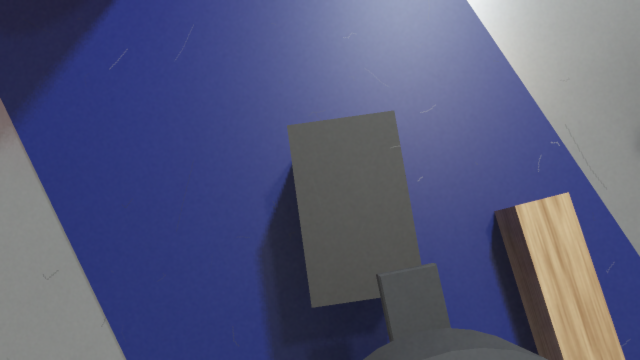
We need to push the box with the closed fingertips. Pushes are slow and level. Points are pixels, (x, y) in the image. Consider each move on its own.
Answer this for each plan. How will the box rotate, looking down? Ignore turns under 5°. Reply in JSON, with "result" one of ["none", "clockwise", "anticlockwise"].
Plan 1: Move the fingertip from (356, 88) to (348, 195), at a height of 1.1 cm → {"result": "none"}
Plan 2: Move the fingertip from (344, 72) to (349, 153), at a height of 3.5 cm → {"result": "none"}
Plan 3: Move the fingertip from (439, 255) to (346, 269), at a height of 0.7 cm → {"result": "clockwise"}
